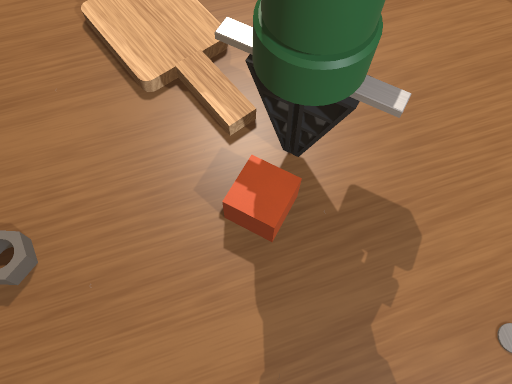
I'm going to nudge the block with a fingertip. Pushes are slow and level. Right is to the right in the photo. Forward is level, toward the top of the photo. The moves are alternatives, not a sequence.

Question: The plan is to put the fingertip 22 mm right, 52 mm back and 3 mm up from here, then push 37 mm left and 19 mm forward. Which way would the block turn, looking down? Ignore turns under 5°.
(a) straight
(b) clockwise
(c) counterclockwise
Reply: c

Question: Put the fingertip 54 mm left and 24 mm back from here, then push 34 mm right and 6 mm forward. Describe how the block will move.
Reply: It slides, and turns clockwise by about 40° (seen from above).

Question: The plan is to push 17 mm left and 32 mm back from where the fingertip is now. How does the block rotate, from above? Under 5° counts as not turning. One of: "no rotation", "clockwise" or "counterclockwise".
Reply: no rotation

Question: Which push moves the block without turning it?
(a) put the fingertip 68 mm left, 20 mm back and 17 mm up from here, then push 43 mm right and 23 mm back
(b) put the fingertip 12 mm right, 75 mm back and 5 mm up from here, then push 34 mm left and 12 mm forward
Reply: (a)

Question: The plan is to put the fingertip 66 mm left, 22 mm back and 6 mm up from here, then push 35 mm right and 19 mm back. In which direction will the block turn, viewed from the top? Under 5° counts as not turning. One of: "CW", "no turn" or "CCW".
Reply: no turn

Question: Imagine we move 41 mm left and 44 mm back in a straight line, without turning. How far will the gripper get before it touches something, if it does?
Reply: About 25 mm
